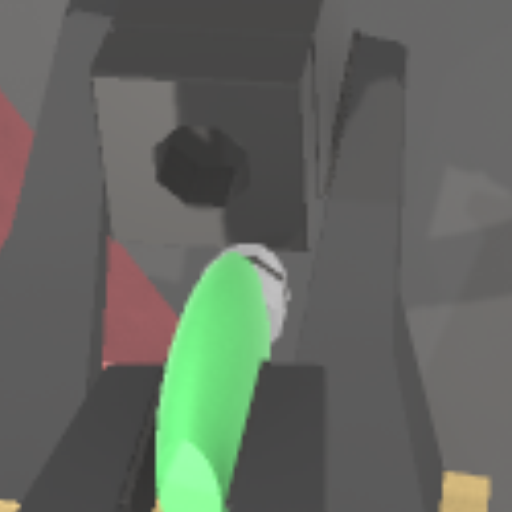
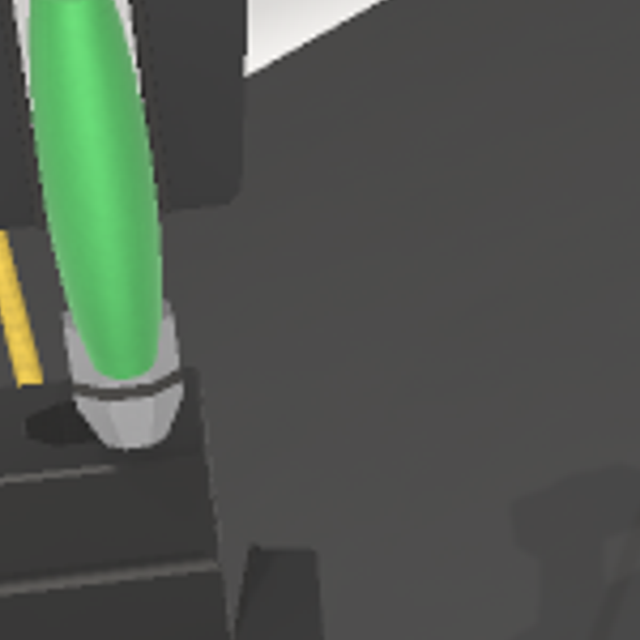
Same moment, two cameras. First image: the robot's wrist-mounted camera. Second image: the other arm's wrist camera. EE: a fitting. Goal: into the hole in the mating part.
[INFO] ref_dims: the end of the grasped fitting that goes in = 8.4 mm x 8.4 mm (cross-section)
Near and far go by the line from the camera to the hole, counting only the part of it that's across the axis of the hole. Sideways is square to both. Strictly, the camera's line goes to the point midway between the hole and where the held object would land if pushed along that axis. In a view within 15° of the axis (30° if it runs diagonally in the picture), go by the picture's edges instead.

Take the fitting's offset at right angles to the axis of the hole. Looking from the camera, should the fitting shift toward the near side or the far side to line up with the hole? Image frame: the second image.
Far side

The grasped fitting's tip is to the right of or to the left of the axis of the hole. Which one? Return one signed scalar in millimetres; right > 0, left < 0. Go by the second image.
4.3

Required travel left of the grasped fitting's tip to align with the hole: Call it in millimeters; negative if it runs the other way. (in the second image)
4.3
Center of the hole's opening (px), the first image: (201, 167)
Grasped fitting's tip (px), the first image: (252, 262)
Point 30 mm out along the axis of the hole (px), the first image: (142, 346)
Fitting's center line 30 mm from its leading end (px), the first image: (201, 449)
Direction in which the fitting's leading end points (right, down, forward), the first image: [0.00, -0.62, 0.79]
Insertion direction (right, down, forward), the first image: [0.00, -0.62, 0.79]
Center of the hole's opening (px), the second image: (80, 421)
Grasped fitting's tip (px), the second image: (135, 435)
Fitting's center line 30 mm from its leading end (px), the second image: (81, 69)
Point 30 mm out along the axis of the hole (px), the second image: (25, 74)
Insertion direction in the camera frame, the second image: [0.04, 0.89, 0.46]
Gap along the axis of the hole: 2.4 mm
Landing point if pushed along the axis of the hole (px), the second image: (139, 461)
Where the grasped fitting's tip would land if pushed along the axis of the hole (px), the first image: (255, 249)
